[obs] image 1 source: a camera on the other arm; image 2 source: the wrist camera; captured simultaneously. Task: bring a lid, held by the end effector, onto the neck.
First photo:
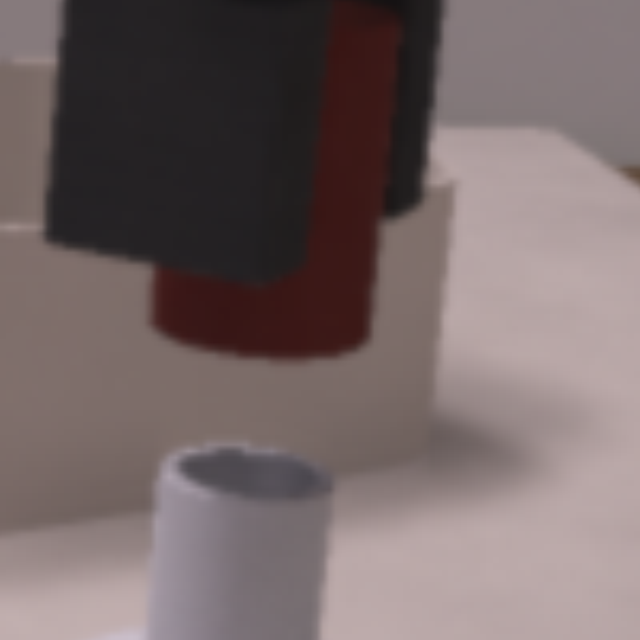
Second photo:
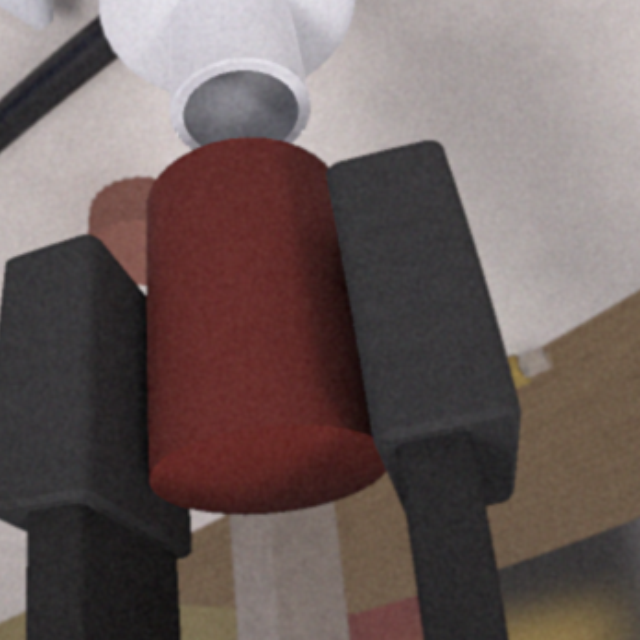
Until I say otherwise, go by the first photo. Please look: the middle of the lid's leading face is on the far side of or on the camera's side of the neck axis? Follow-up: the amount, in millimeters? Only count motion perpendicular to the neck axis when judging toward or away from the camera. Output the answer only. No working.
0.9 mm to the camera's side

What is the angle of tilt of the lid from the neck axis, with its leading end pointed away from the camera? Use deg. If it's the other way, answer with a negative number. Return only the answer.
0
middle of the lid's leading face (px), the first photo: (259, 330)
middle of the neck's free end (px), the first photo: (248, 471)
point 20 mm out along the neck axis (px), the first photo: (267, 267)
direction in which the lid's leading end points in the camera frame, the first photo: [-0.07, 0.99, 0.12]
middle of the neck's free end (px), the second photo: (241, 114)
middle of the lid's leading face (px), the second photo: (243, 206)
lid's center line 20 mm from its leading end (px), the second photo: (260, 371)
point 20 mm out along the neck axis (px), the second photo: (256, 246)
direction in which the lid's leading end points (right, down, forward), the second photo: [-0.07, -0.88, 0.47]
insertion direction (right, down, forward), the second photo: [-0.06, -0.88, 0.47]
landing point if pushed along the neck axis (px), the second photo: (234, 117)
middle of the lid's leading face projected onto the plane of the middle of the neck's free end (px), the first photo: (245, 474)
